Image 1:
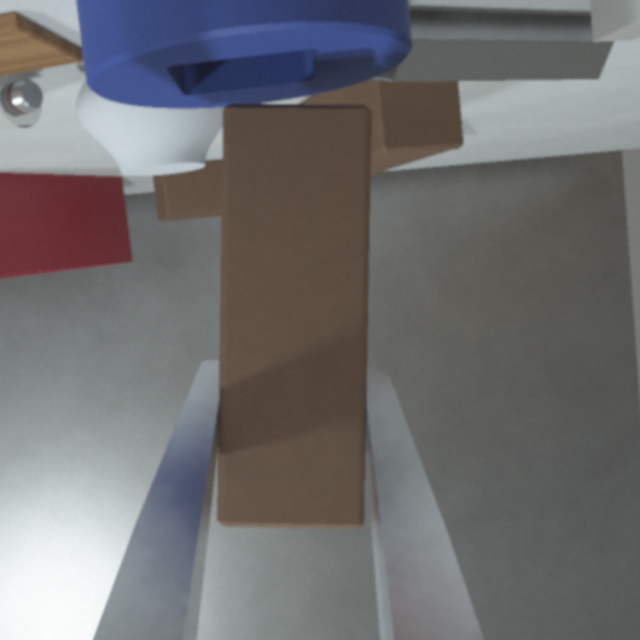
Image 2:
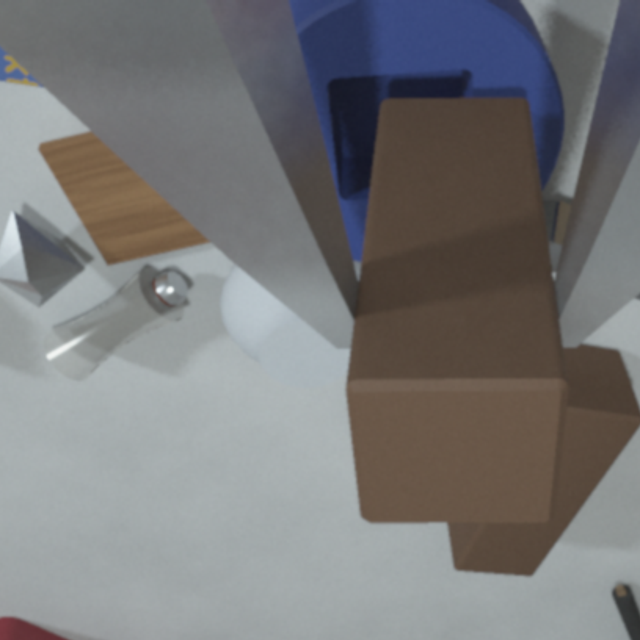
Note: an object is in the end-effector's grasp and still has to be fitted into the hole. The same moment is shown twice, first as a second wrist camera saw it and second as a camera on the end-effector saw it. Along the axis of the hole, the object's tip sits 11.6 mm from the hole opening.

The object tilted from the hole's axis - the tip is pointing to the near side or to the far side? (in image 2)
far side

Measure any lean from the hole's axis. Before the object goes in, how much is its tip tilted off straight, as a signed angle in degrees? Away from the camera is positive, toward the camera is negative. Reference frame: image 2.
+5°

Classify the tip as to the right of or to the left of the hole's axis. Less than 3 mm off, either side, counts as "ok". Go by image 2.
right

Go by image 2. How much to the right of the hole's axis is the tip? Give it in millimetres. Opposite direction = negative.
10

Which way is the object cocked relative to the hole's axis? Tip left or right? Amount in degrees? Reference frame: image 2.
right, 7°

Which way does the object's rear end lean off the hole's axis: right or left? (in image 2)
left
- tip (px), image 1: (297, 120)
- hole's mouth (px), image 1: (245, 74)
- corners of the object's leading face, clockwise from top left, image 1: (228, 103), (366, 104), (356, 135), (237, 134)
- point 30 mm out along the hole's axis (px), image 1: (260, 207)
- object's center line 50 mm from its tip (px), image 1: (293, 341)
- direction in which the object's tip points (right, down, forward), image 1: [0.02, -1.00, -0.02]
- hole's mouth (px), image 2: (403, 138)
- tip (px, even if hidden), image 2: (455, 162)
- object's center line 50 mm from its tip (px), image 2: (456, 301)
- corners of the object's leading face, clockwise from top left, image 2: (386, 101), (523, 100), (518, 217), (393, 219)
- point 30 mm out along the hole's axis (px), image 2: (416, 217)
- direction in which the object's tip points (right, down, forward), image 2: [0.00, -0.67, 0.74]
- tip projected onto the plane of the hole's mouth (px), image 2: (448, 134)
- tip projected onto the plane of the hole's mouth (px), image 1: (291, 68)

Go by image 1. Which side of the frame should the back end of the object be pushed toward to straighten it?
Right

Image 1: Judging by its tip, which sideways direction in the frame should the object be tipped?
Left
